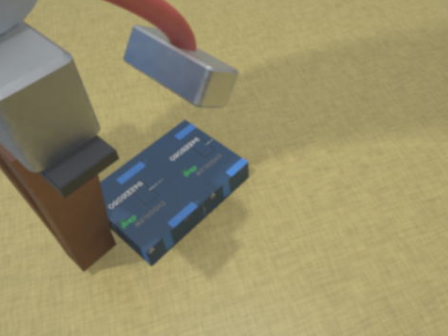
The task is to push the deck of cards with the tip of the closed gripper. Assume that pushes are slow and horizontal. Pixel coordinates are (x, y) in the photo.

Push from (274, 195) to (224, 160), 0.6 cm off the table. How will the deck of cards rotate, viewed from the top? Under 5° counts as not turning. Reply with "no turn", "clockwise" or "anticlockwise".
anticlockwise
